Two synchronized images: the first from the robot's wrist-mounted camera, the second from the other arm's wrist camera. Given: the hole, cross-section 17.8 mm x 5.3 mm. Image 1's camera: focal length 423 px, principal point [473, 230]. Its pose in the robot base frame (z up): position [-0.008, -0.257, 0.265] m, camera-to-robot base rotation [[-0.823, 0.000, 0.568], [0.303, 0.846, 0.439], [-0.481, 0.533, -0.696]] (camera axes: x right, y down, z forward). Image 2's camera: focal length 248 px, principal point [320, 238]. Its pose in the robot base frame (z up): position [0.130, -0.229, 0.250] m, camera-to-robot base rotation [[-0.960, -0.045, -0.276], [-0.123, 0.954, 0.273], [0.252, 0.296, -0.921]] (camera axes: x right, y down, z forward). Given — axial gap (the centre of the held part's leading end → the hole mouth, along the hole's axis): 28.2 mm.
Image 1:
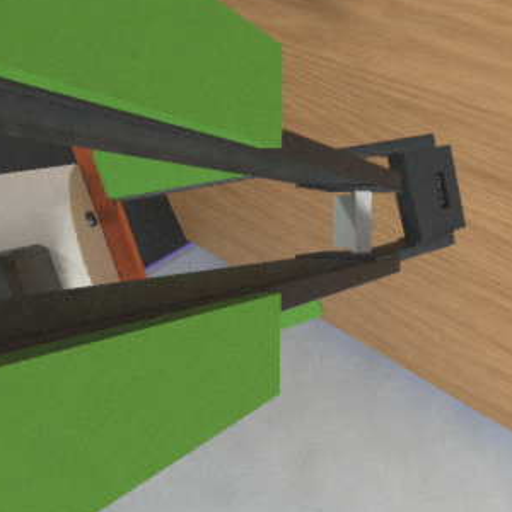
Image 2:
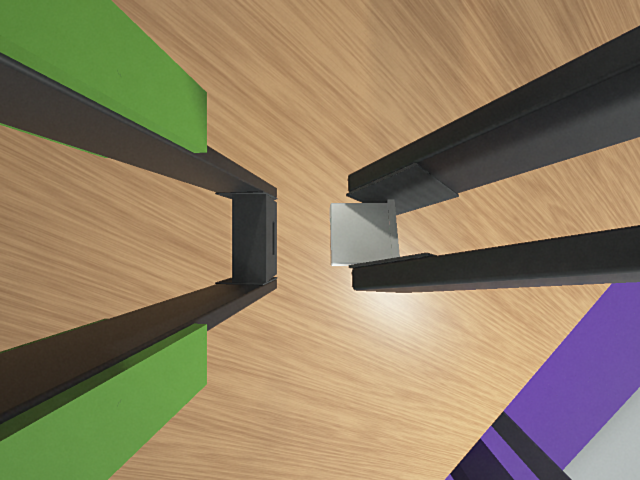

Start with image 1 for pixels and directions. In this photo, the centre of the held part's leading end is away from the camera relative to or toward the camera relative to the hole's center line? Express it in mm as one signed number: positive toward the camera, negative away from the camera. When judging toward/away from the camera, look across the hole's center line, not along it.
61.2
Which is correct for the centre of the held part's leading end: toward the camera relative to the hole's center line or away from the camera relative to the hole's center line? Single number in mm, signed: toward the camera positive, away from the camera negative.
61.2
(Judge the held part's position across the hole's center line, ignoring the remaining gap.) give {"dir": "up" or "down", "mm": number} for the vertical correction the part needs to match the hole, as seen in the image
{"dir": "up", "mm": 10.9}
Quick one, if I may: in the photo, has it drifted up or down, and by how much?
Down, 10.9 mm
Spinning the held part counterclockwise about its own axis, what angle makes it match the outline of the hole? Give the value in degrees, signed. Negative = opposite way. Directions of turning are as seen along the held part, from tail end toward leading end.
15
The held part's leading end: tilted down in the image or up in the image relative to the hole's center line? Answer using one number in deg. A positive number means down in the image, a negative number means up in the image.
1
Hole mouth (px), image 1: [442, 190]
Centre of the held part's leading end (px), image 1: [339, 221]
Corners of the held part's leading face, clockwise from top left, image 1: [333, 195], [346, 196], [345, 246], [332, 247]
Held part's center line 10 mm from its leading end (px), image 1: [352, 221]
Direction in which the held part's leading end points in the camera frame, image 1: [-0.65, -0.02, 0.76]
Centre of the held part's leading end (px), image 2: [330, 234]
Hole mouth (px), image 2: [273, 238]
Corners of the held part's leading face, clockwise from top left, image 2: [330, 202], [331, 263], [330, 266], [329, 208]
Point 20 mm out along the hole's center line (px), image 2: [311, 238]
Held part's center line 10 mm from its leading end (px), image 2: [366, 234]
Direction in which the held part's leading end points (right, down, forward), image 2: [-1.00, 0.00, -0.02]
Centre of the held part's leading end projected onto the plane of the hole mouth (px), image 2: [228, 234]
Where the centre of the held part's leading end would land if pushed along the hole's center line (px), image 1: [312, 220]
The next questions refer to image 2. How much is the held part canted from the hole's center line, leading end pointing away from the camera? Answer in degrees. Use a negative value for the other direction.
-2
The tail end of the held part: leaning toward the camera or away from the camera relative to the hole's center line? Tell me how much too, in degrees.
2° away
